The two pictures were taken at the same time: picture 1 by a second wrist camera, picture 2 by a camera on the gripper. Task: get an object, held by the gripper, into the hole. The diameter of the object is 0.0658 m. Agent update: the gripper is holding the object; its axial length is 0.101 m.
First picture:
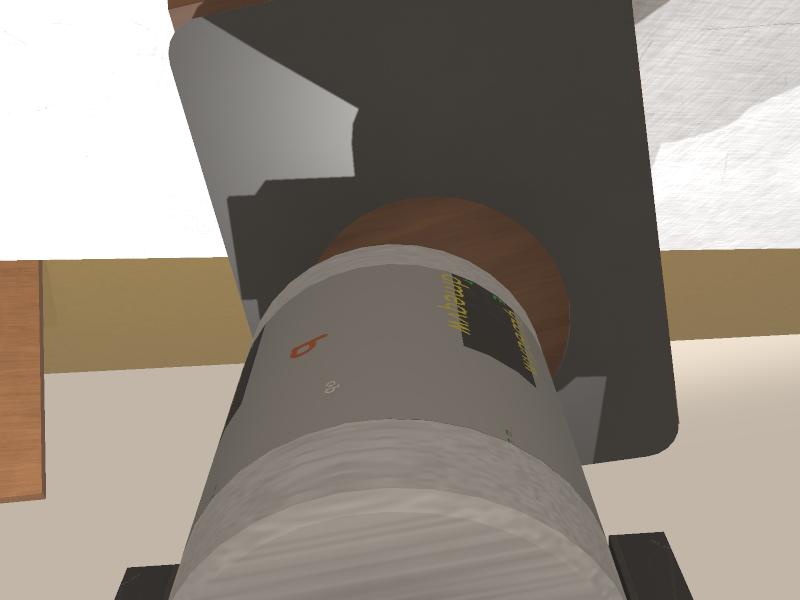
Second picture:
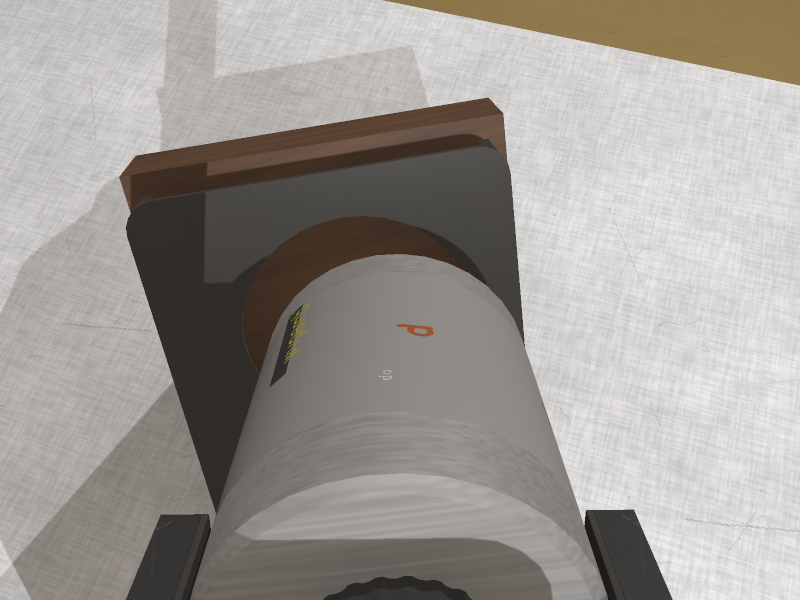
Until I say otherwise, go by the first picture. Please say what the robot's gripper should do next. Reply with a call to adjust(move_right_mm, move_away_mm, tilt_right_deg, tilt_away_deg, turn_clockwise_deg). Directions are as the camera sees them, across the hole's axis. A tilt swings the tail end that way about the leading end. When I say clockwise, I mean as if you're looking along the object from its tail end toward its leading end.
adjust(7.6, -2.3, -5, -1, 0)
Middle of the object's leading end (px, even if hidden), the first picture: [395, 379]
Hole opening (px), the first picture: [435, 325]
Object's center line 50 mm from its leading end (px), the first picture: [396, 518]
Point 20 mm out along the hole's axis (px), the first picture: [431, 361]
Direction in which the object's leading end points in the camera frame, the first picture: [-0.01, -0.41, 0.91]
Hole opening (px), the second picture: [360, 326]
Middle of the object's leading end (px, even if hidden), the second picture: [396, 371]
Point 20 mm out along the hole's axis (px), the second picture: [364, 361]
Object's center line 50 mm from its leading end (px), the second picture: [397, 495]
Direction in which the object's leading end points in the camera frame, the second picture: [-0.01, -0.41, 0.91]
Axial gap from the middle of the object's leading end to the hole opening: 27.0 mm
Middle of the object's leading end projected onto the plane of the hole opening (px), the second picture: [388, 322]
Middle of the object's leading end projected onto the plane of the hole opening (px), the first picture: [404, 330]
